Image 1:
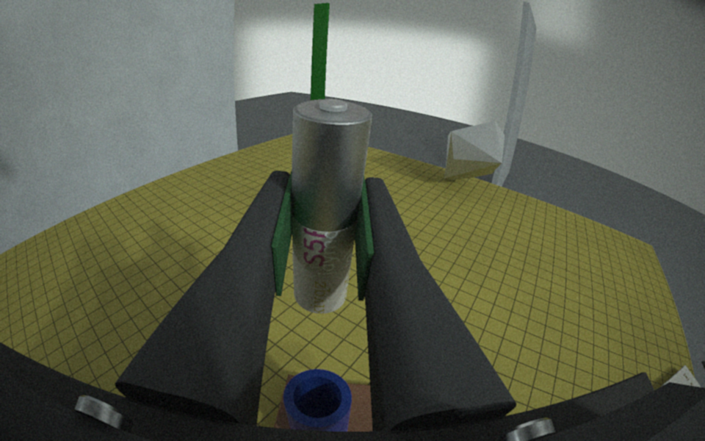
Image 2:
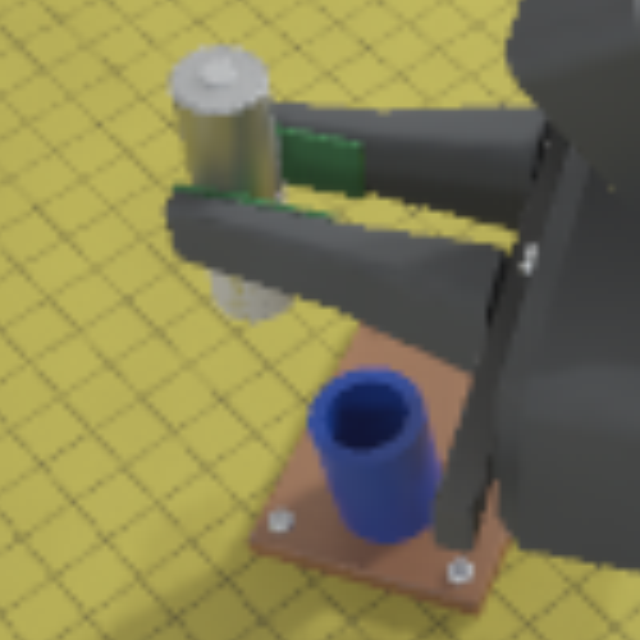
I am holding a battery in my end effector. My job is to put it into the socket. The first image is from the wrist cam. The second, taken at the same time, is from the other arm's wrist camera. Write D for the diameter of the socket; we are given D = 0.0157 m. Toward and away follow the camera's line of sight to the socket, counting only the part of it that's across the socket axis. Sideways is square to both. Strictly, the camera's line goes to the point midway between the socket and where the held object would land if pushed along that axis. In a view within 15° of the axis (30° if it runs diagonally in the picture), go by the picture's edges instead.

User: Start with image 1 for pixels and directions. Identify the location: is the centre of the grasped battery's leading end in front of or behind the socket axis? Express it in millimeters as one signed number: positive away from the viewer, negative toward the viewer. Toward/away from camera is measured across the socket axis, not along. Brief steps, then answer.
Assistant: Image 1: leading end at (320, 293), socket at (317, 396)
Image 2: leading end at (255, 290), socket at (366, 415)
Let g be the gap along the axis, d the offset away from image 1's camera, and s the offset to the right in image 1
s ≈ 1.5 mm
In image 1 it looks 27.8 mm out along the axis: 0.46 g + 0.89 d - 0.01 s = 27.8
In image 2 it looks -11.5 mm across the axis (right is positive): -0.89 d + 0.45 s = -11.5
Solving: g = 34.0 mm, d = 13.7 mm
Final answer: 13.7

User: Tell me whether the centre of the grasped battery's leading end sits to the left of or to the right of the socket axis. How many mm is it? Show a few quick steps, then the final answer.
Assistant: Leading end at (320, 293), socket at (317, 396)
Gap along the axis ≈ 34.4 mm
Pushed straight in, it lands at (320, 362)
Its miss has a component of 4.4 px to the right
Scale that way ≈ 3.0 px/mm
Offset = 4.4 / 3.0 = 1.5 mm
Final answer: Right, 1.5 mm

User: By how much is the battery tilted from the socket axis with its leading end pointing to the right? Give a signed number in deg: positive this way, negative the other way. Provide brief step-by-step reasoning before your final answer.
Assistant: Leading end at (320, 293)
50 mm back along its center line: (333, 109)
If it were straight, that would be at (323, 102)
The difference has a component of 9.2 px to the right
At about 5.33 px/mm, that's 9.2 / 5.33 = 1.7 mm
Its top leans asin(1.7 / 50) = 2° that way, so its leading end points to the left
Final answer: -2

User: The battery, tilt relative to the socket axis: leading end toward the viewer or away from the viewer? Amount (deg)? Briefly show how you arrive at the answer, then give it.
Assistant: If it were straight, the battery would be seen about 46° from end-on
It's seen about 40° from end-on
Its top leans 46 - 40 = 6° toward the viewer, so its leading end points away from the viewer
Final answer: Away, 6 deg
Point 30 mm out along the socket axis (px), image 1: (315, 342)
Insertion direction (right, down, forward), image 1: [-0.06, 0.86, 0.51]
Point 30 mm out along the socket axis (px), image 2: (336, 319)
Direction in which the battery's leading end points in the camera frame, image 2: [-0.10, 0.55, 0.83]
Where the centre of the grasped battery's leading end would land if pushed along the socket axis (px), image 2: (297, 402)
